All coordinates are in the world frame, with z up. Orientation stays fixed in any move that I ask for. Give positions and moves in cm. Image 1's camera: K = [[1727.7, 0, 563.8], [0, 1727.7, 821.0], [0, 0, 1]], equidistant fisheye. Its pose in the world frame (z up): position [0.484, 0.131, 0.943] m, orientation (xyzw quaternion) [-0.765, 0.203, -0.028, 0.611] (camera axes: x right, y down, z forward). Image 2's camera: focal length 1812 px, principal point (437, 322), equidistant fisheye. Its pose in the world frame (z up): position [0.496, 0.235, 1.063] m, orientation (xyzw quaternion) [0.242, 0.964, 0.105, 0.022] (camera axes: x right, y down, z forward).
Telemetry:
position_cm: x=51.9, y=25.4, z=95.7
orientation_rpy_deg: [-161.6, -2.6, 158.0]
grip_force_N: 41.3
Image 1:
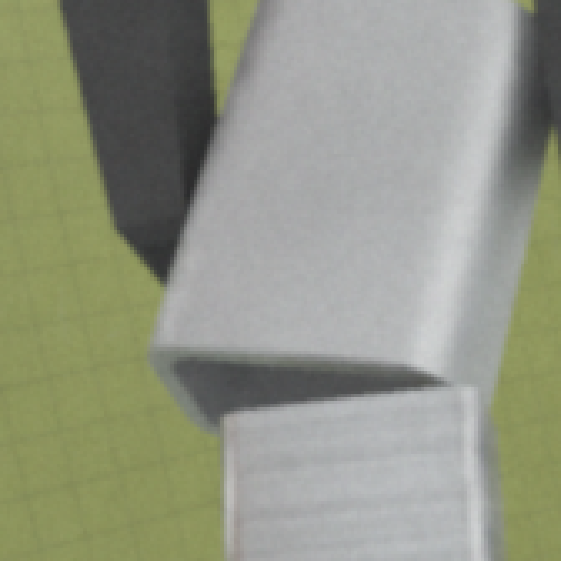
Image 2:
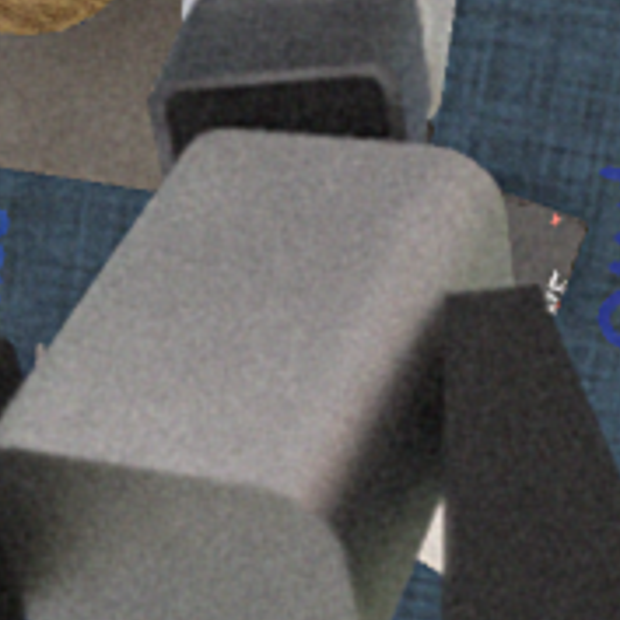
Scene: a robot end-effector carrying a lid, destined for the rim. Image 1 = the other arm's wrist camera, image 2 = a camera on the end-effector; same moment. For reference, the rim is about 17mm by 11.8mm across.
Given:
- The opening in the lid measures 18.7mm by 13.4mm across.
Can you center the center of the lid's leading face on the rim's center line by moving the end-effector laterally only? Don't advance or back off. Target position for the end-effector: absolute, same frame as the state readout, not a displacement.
x=52.1, y=24.8, z=95.8
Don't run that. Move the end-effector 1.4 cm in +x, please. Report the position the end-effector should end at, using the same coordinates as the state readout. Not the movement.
x=53.3, y=25.4, z=95.7
